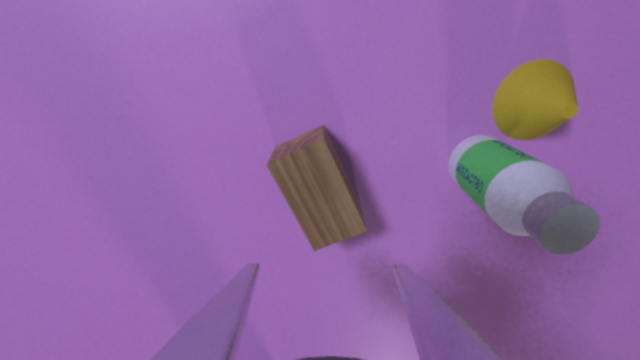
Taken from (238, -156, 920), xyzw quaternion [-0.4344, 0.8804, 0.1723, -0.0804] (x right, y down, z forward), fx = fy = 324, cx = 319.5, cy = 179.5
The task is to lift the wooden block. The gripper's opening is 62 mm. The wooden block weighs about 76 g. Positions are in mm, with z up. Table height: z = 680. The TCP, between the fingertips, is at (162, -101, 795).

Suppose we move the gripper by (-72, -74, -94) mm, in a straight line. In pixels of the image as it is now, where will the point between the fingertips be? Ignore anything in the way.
(463, 201)

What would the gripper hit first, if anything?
The bottle
